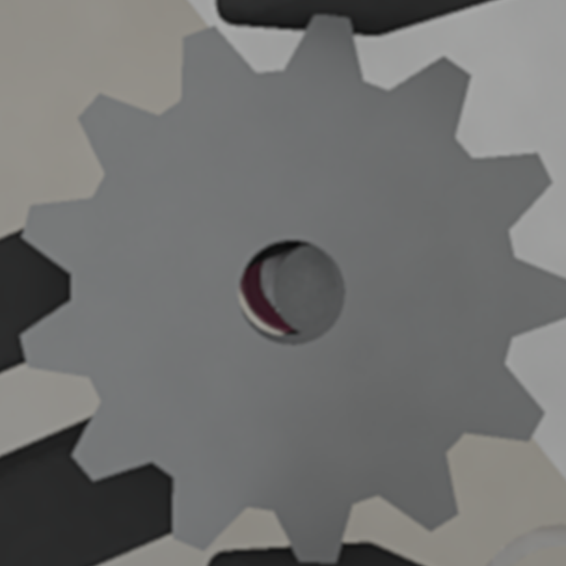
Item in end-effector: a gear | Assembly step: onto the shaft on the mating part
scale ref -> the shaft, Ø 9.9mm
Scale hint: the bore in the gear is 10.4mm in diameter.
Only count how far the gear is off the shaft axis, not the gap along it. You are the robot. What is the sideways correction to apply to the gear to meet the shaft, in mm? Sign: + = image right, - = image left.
+3.6 mm
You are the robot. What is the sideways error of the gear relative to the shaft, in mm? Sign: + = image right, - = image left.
-3.6 mm
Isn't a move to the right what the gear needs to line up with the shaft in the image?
Yes
